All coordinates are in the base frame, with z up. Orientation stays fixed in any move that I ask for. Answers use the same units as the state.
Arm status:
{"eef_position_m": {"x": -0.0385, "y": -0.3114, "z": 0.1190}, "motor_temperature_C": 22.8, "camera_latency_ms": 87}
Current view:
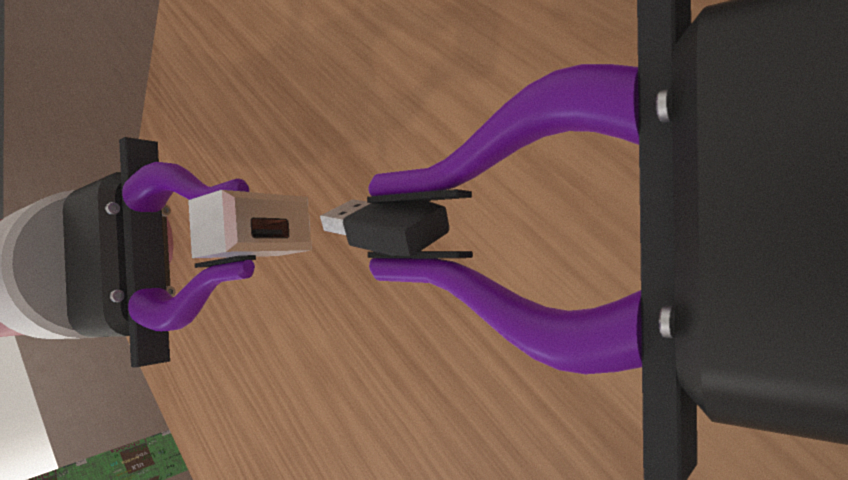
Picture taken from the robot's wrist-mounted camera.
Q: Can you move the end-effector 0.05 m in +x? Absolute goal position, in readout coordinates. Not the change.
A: {"x": 0.0115, "y": -0.3114, "z": 0.1190}
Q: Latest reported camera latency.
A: 87 ms
